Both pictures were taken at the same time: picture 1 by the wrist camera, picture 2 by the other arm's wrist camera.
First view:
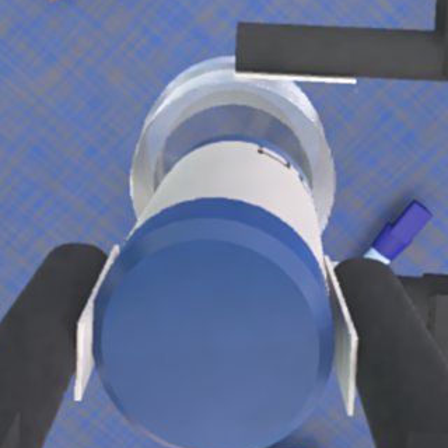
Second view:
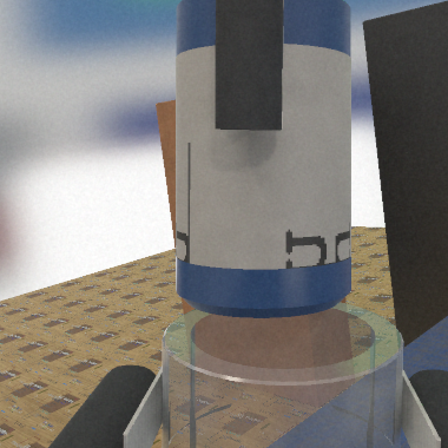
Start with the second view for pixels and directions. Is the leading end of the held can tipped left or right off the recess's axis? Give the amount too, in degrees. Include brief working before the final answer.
Leading end at (264, 298)
20 mm back along its center line: (264, 188)
If it were straight, that would be at (265, 188)
The difference has a component of 1.4 px left
At about 5.52 px/mm, that's 1.4 / 5.52 = 0.3 mm
Its tail end leans asin(0.3 / 20) = 1° that way, so its leading end points right
Final answer: right, 1 degree
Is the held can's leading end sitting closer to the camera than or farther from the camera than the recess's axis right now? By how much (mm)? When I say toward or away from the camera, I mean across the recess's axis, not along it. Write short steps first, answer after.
The second view: leading end at (264, 298), recess at (283, 330)
The first view: leading end at (236, 209), recess at (232, 183)
Let g be the gap along the axis, d the offset away from the second view's camera, and s the offset to the right in the second view
s ≈ -3.6 mm
In the second view it looks 5.6 mm out along the axis: 0.94 g + 0.34 d + 0.01 s = 5.6
In the first view it looks 0.8 mm across the axis (right is positive): -1.0 d + 0.02 s = 0.8
Solving: g = 6.3 mm, d = -0.9 mm
Final answer: closer, 0.9 mm
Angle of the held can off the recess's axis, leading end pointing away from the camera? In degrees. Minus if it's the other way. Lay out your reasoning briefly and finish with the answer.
If it were straight, the held can would be seen about 73° from end-on
It's seen about 77° from end-on
Its tail end leans 77 - 73 = 4° farther from the camera, so its leading end points closer to the camera
Final answer: -4
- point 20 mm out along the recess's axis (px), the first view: (232, 213)
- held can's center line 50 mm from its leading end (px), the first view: (212, 331)
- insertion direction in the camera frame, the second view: [-0.01, 1.00, 0.06]
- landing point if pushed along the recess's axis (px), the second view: (263, 331)
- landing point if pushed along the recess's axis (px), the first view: (236, 200)
